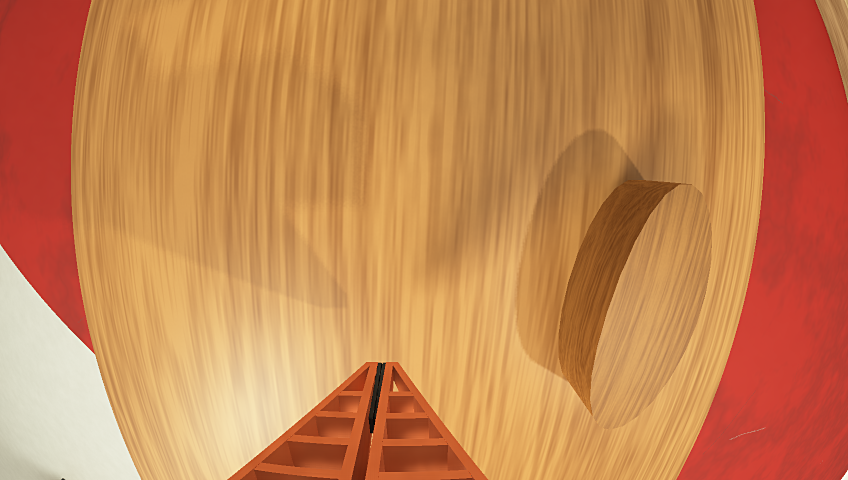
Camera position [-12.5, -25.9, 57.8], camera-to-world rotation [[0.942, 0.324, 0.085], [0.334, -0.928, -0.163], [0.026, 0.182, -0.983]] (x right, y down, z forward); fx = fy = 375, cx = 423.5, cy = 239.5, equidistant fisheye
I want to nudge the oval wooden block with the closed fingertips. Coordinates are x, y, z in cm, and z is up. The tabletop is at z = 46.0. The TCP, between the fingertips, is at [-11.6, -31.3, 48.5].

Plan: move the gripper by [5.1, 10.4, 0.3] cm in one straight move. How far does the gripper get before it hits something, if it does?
All the way

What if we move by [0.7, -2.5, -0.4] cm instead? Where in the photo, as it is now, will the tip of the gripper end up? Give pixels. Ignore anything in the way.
[383, 430]

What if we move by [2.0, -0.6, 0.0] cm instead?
[439, 404]
